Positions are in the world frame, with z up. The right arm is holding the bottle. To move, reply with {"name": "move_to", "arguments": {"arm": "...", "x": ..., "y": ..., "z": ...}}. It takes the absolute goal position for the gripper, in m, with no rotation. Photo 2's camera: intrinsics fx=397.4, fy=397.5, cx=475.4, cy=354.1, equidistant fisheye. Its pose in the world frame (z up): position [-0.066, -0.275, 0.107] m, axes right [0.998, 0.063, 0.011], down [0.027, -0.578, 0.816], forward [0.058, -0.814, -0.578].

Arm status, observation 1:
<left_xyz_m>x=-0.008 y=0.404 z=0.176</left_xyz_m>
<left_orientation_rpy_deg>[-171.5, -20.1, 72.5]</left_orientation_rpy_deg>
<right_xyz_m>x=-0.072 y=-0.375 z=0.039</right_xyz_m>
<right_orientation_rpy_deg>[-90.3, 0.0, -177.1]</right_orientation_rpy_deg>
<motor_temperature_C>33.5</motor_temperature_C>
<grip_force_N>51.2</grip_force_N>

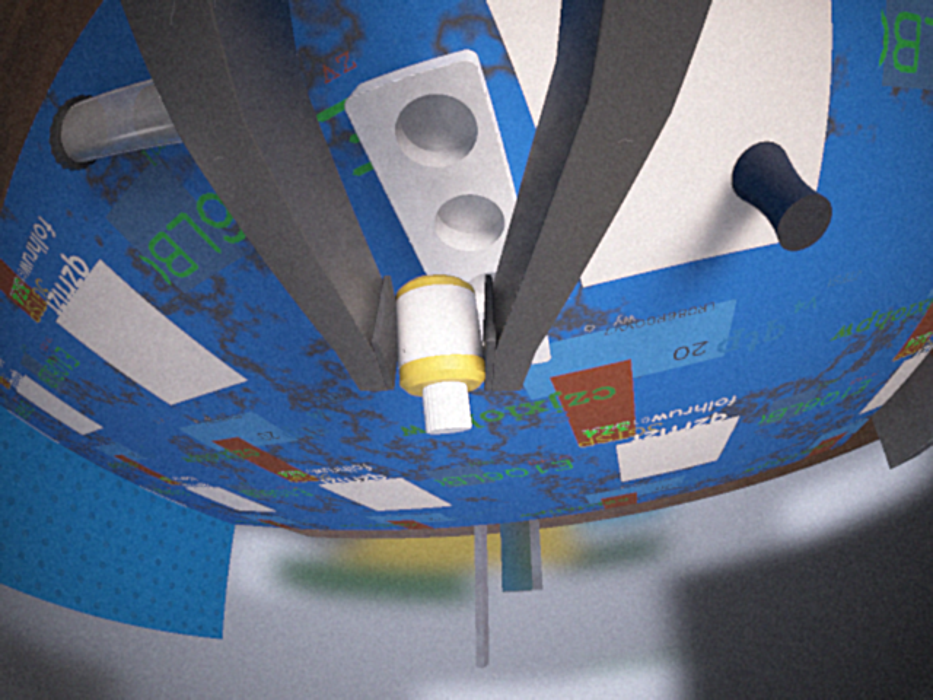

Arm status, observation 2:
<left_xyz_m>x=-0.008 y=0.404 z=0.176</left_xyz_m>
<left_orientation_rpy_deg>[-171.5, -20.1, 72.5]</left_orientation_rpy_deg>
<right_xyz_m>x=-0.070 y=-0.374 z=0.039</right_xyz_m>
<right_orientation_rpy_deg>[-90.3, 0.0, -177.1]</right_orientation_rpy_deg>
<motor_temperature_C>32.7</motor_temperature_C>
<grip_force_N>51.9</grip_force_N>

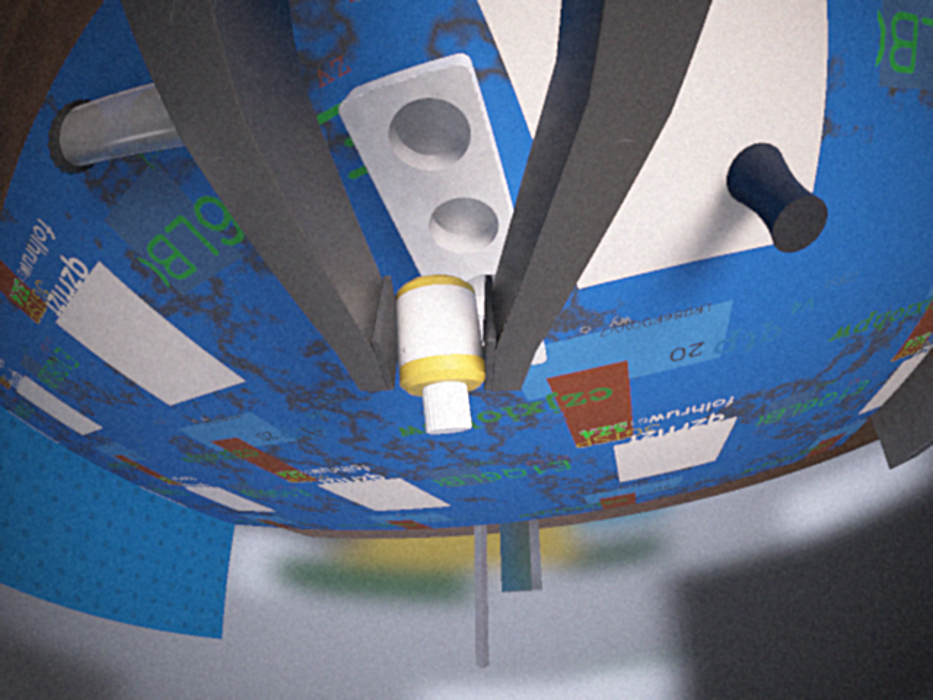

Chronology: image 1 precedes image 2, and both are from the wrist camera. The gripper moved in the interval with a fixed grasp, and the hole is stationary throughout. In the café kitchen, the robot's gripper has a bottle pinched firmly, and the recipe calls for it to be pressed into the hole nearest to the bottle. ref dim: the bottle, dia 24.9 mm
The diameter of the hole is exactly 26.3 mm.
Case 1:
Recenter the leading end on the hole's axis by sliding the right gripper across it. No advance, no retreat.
{"name": "move_to", "arguments": {"arm": "right", "x": -0.061, "y": -0.374, "z": 0.039}}
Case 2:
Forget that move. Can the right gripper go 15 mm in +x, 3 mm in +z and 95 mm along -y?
{"name": "move_to", "arguments": {"arm": "right", "x": -0.055, "y": -0.469, "z": 0.042}}
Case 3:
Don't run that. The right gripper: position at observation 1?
x=-0.072 y=-0.375 z=0.039
